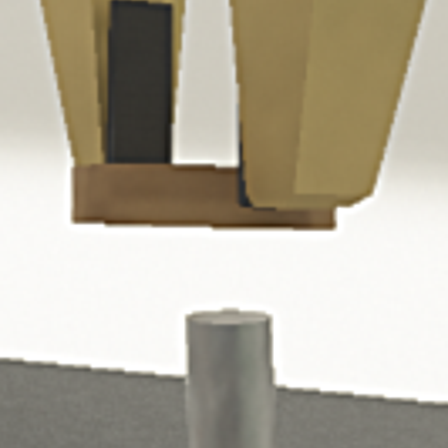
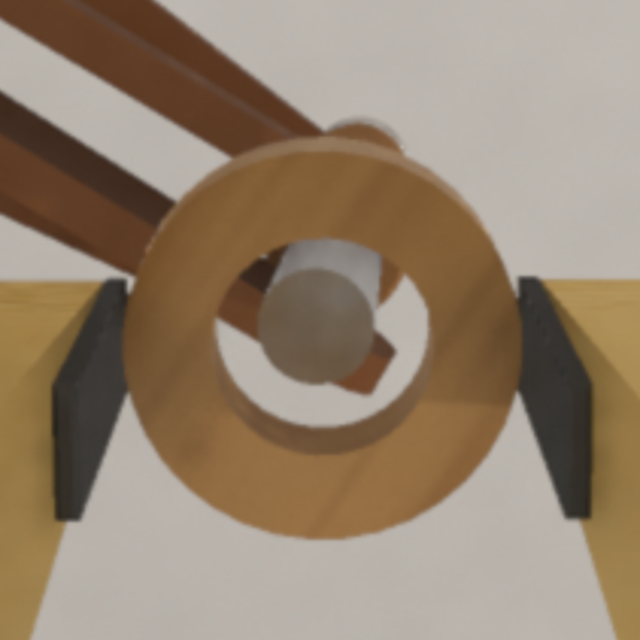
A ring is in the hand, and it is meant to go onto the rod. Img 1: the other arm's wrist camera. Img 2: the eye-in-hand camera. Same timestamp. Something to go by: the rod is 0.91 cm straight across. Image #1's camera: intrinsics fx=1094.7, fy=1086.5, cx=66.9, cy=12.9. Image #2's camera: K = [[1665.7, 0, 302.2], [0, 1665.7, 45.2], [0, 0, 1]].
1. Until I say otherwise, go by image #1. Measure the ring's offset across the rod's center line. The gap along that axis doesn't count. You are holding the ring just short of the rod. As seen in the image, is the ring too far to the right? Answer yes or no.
No
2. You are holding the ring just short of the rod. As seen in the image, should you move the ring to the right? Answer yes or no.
Yes
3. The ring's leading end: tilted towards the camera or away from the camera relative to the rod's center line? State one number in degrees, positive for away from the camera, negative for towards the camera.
-5
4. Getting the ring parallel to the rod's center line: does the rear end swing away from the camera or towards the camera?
Towards
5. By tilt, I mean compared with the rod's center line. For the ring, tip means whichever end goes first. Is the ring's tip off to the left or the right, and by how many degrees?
The left, 3°
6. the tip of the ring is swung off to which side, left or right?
left
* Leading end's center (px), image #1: [201, 227]
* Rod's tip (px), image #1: [227, 315]
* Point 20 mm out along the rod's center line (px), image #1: [218, 120]
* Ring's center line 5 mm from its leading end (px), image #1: [201, 178]
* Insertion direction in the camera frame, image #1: [0.03, 0.99, -0.10]
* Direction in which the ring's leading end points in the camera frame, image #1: [-0.02, 0.98, -0.18]
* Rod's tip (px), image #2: [315, 326]
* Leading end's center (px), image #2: [322, 323]
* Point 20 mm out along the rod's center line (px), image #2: [298, 388]
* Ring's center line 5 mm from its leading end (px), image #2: [322, 344]
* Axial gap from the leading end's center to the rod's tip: 9.0 mm
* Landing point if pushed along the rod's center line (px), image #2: [328, 300]
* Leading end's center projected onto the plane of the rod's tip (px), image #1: [205, 316]
